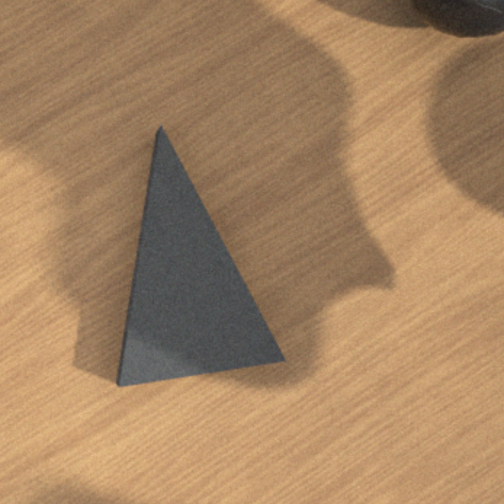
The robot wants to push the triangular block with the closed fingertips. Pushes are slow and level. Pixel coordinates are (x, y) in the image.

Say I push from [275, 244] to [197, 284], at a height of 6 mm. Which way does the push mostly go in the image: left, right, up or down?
left

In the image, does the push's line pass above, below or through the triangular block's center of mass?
Through it

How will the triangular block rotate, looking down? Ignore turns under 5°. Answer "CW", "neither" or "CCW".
neither
